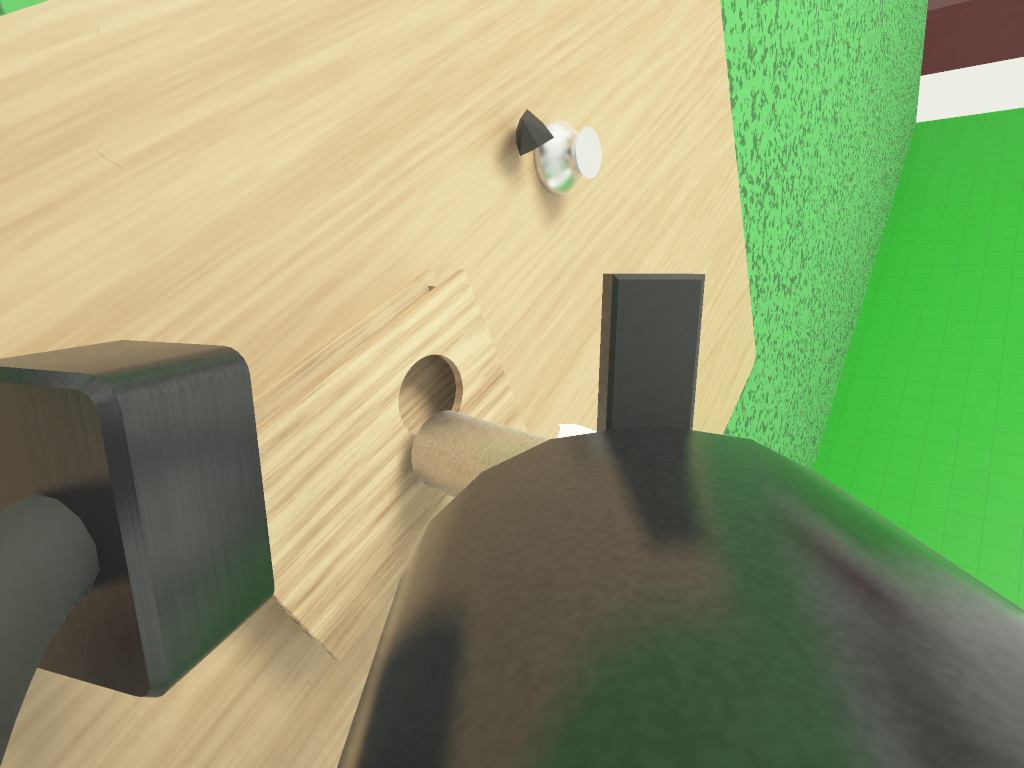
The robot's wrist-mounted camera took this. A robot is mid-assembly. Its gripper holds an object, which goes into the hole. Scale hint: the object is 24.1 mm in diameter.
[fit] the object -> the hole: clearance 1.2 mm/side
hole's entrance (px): (432, 396)
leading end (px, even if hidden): (438, 447)
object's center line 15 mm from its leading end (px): (471, 459)
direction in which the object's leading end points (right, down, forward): [-0.72, -0.15, 0.67]
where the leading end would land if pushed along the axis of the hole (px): (431, 444)
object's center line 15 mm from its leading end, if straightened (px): (473, 458)

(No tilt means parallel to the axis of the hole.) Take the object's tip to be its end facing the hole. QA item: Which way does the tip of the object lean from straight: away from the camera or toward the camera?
The tip leans 3° away from the camera.

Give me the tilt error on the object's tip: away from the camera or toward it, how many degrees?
Away from the camera, 3°

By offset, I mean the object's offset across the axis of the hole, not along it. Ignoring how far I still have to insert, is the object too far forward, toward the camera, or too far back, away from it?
It's too far back.
